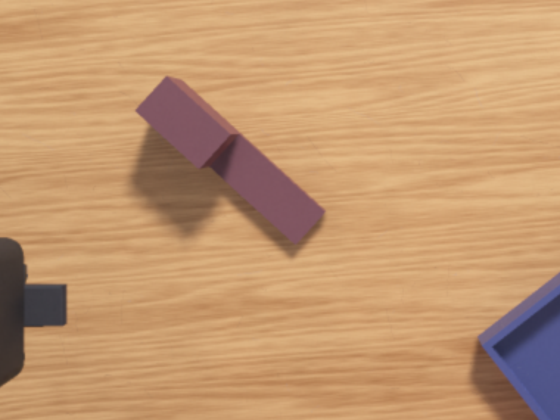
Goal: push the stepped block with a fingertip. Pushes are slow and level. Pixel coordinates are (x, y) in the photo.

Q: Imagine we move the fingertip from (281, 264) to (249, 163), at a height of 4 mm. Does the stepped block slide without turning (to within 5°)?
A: No.

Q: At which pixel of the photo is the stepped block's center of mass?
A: (208, 138)

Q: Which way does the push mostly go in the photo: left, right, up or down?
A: up
